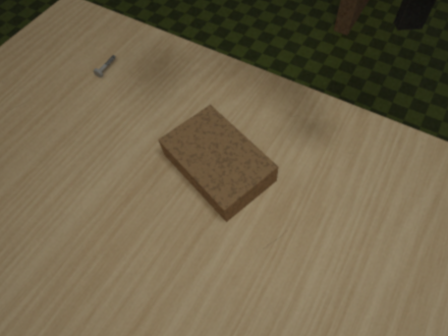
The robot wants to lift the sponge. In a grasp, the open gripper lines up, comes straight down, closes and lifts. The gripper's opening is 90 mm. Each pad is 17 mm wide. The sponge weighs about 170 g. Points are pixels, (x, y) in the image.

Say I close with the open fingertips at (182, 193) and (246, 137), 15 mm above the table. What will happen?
It's held firmly, and lifts cleanly.
